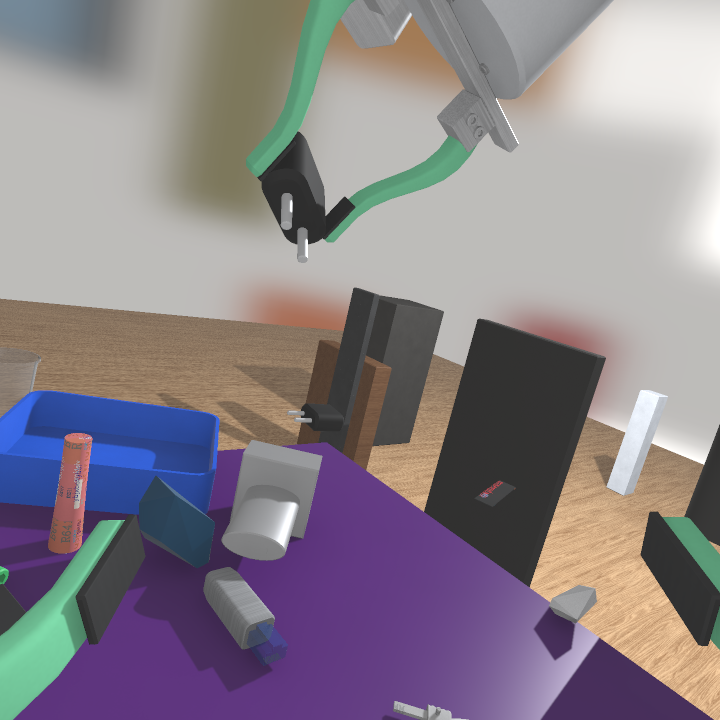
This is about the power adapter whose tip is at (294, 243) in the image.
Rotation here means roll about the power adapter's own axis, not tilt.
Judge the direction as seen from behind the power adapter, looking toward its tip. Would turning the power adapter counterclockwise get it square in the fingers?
No

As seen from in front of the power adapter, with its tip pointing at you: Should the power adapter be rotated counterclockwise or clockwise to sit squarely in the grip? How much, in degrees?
Counterclockwise, 20°

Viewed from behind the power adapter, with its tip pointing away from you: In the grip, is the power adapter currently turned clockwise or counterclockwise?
Counterclockwise

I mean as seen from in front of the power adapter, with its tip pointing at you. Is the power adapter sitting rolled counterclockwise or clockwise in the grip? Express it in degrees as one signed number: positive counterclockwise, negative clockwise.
-20
